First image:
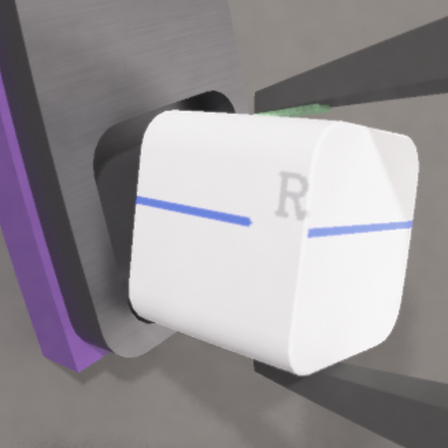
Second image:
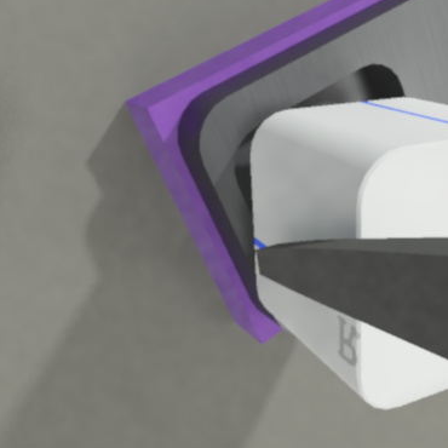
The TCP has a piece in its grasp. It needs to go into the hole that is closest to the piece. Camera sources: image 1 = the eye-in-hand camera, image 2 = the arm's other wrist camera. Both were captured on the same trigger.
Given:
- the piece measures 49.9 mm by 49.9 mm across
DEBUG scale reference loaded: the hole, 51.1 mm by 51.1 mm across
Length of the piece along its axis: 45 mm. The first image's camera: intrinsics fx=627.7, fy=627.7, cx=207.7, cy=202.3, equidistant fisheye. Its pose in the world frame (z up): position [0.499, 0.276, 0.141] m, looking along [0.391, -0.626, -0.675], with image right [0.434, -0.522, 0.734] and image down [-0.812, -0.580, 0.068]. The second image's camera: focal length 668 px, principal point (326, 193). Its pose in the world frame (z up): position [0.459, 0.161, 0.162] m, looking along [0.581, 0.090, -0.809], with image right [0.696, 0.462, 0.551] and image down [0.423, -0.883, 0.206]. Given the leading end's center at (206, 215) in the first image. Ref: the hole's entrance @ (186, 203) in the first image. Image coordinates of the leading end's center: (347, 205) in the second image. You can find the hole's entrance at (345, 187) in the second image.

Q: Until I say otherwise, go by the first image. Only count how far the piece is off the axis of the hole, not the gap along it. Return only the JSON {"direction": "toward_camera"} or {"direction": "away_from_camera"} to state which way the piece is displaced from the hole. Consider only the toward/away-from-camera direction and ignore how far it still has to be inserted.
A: {"direction": "away_from_camera"}

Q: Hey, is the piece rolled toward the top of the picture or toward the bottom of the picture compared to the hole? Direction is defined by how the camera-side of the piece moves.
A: Up

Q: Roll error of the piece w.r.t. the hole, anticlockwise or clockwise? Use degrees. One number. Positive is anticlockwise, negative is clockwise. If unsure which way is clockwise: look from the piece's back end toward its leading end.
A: -21

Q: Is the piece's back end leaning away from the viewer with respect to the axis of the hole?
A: Yes

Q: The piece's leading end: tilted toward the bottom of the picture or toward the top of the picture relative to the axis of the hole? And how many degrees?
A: 4° up
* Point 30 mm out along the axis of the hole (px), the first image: (281, 212)
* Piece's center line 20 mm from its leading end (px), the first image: (270, 228)
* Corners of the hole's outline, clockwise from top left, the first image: (83, 135), (230, 83), (262, 253), (137, 337)
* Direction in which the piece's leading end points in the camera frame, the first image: [-0.75, -0.14, 0.65]
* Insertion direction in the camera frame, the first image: [-0.73, -0.07, 0.68]
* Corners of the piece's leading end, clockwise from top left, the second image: (250, 116), (430, 96), (425, 276), (259, 319)
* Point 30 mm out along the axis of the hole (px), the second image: (425, 215)
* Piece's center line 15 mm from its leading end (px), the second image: (381, 222)
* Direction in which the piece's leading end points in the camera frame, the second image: [-0.49, -0.24, 0.84]
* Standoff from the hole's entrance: 5 mm
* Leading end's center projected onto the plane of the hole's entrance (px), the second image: (336, 201)
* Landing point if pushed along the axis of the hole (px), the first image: (193, 213)

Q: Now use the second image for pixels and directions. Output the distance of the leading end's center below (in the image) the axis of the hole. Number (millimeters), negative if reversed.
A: 4
